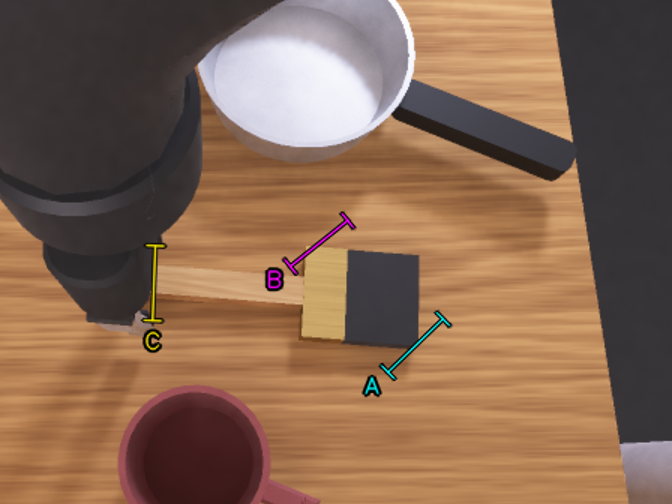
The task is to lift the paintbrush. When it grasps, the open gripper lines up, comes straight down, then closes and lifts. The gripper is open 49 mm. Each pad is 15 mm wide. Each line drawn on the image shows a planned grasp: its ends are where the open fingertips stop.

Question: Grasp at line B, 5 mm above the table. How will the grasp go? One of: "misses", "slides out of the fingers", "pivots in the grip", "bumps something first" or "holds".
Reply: bumps something first
